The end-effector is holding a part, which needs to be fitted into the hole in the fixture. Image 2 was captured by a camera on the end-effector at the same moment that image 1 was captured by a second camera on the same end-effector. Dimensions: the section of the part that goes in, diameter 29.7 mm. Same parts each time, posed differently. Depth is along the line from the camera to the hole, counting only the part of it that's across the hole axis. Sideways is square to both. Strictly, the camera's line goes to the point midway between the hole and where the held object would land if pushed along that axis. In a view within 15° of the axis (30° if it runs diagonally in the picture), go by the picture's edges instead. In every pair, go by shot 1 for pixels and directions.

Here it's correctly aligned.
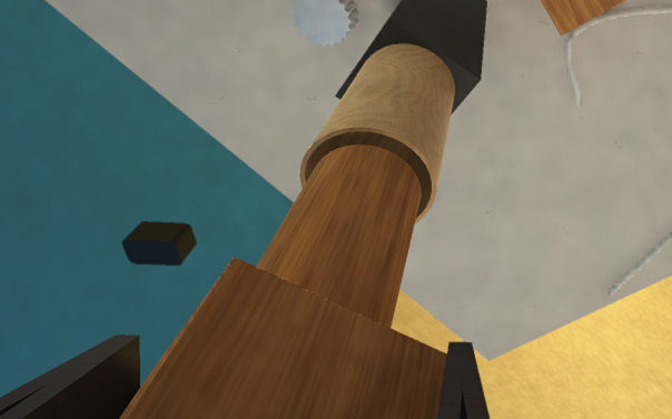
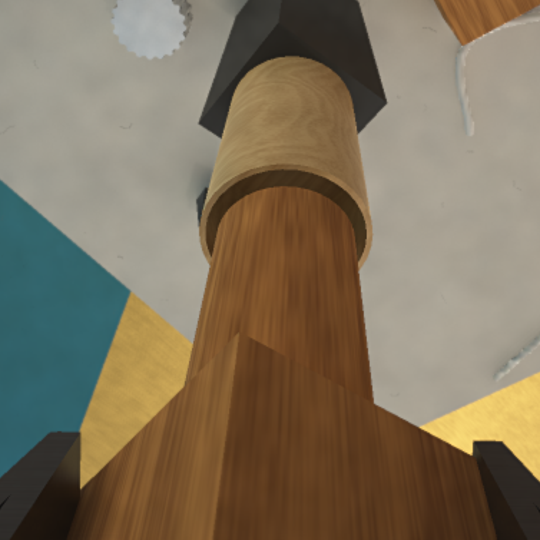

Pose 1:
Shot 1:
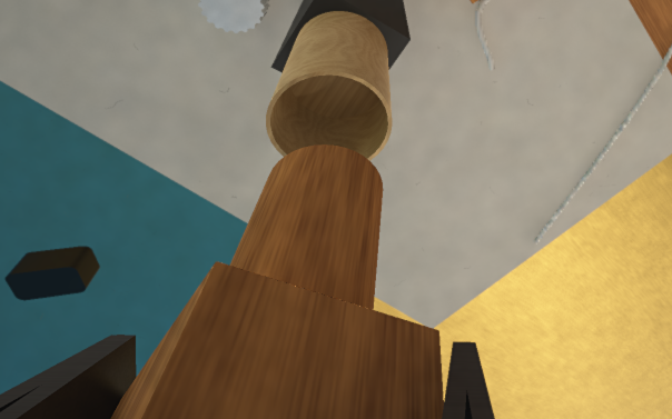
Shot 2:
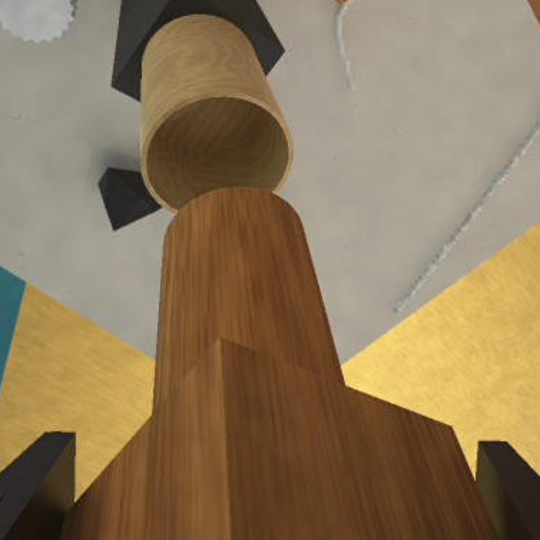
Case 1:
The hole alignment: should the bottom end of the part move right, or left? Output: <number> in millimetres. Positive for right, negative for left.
-1
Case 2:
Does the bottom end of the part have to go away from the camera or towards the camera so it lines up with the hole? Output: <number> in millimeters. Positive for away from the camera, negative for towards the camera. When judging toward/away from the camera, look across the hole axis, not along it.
-4
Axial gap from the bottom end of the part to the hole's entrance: 25 mm

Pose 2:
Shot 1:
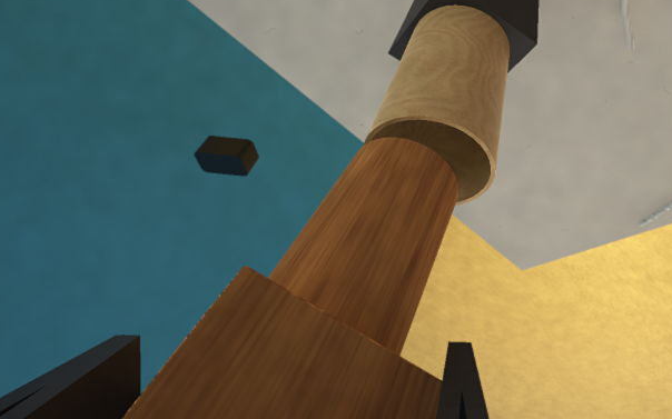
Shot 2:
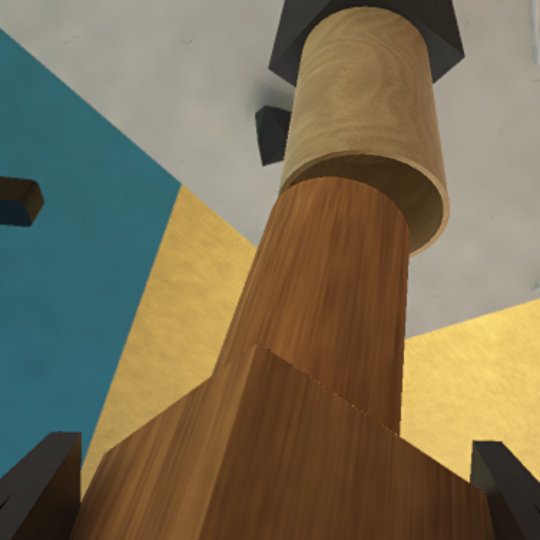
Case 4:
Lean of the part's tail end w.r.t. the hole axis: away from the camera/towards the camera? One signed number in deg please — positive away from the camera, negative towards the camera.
-5
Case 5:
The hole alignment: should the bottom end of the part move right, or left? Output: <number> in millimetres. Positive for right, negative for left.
5
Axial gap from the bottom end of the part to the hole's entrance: 5 mm
